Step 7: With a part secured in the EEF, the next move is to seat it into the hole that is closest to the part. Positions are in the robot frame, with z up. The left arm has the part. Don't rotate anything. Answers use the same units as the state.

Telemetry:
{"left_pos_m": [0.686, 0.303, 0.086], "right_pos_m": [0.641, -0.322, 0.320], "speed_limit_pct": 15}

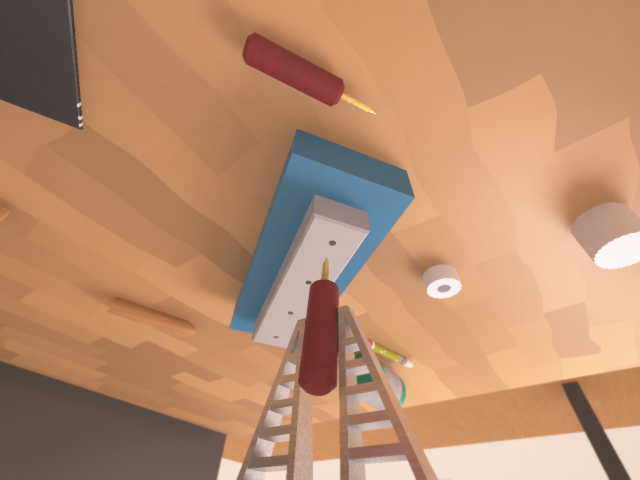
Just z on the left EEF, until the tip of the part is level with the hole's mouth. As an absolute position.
[0.686, 0.303, 0.074]
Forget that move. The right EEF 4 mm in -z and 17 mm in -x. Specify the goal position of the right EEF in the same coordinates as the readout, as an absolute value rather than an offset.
[0.624, -0.322, 0.316]
